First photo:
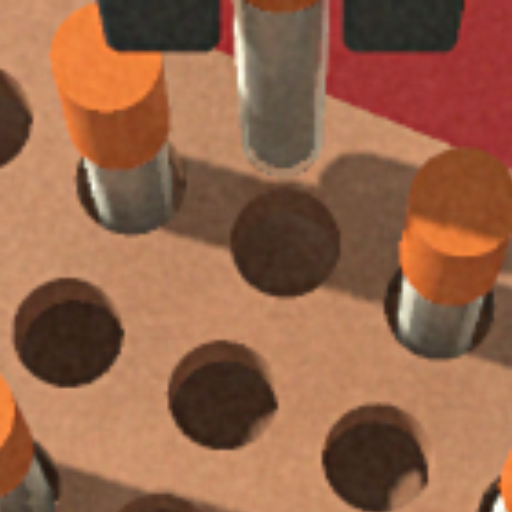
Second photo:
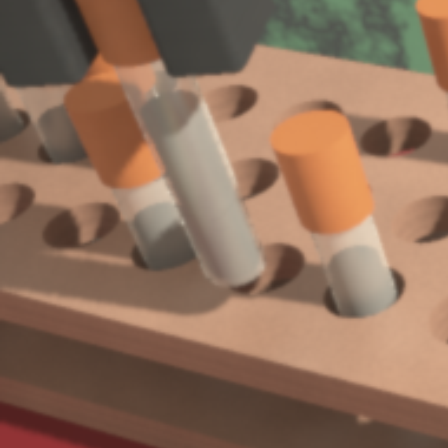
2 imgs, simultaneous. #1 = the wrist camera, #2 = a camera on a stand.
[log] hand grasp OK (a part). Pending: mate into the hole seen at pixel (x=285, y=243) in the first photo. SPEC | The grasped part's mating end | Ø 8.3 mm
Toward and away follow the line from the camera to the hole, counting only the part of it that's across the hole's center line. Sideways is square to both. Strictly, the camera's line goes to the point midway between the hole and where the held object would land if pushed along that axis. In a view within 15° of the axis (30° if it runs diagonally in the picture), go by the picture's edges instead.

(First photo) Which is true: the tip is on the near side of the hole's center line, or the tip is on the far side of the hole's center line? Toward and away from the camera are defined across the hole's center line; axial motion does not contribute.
far side
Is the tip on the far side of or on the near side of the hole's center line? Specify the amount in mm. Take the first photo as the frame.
far side, 8.0 mm
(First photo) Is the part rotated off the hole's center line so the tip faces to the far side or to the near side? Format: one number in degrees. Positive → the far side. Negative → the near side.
0
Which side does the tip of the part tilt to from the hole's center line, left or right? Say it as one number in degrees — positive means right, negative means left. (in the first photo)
0
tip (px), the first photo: (282, 141)
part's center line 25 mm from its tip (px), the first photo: (281, 16)
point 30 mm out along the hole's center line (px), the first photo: (284, 113)
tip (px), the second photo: (237, 269)
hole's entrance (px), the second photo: (264, 268)
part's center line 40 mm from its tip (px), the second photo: (129, 10)
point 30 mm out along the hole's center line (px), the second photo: (194, 91)
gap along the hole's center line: 6.4 mm
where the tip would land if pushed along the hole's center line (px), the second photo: (252, 304)
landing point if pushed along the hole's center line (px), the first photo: (282, 167)
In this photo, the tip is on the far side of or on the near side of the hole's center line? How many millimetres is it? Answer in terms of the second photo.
near side, 7.2 mm
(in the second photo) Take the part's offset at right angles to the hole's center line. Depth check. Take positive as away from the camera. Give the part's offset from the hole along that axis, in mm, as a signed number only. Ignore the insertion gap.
-7.2
